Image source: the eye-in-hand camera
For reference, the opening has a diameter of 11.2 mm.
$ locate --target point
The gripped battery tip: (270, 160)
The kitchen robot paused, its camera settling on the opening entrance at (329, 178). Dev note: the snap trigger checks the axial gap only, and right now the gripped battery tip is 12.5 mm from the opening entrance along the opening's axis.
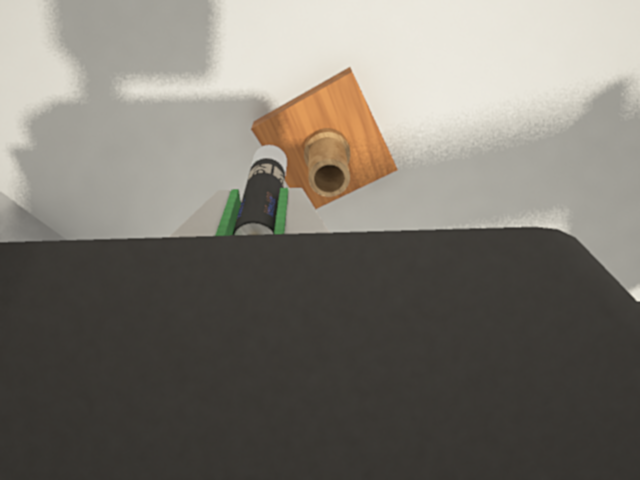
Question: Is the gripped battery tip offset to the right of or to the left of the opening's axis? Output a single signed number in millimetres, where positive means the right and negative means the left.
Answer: -20.2
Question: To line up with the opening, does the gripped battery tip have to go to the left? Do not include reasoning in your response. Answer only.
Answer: No
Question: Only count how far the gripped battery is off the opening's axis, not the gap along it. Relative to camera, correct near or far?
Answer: Far
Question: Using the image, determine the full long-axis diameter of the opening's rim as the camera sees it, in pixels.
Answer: 31
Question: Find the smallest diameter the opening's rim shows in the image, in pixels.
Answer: 28
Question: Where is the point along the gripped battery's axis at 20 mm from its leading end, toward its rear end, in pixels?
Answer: (264, 190)
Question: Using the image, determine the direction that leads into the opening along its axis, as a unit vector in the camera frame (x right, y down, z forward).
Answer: [-0.02, -0.57, 0.82]
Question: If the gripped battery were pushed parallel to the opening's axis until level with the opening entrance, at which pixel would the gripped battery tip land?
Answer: (273, 145)
